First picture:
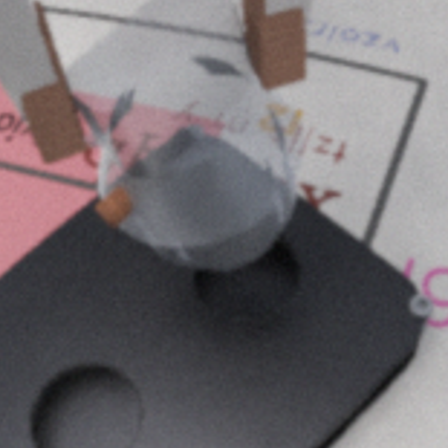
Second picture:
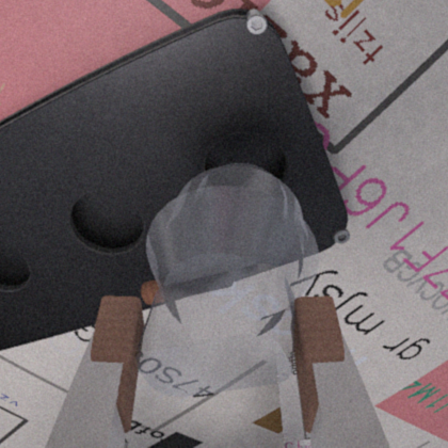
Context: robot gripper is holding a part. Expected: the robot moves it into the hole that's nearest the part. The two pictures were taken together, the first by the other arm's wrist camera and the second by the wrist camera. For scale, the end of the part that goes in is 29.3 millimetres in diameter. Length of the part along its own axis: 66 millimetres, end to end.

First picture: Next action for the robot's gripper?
Tilt the part's rear end 8° right and 2° away from the camera, pivoting on its leading end. Shift the part 2.7 mm right and 1.3 mm toward the camera. Then guide it straight in.
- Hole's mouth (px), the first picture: (245, 270)
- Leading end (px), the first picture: (227, 221)
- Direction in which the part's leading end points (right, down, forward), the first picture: [0.11, 0.38, 0.92]
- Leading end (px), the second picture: (241, 201)
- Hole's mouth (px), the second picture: (245, 170)
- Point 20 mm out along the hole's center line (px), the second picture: (248, 201)
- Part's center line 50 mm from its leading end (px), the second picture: (220, 316)
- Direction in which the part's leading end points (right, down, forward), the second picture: [0.14, -0.54, 0.83]
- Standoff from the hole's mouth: 22.7 mm
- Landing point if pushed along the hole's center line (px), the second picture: (239, 166)
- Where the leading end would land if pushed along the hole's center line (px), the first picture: (235, 268)
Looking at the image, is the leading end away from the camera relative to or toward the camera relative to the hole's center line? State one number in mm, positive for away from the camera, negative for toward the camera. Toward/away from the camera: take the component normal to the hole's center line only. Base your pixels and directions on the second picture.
-2.1
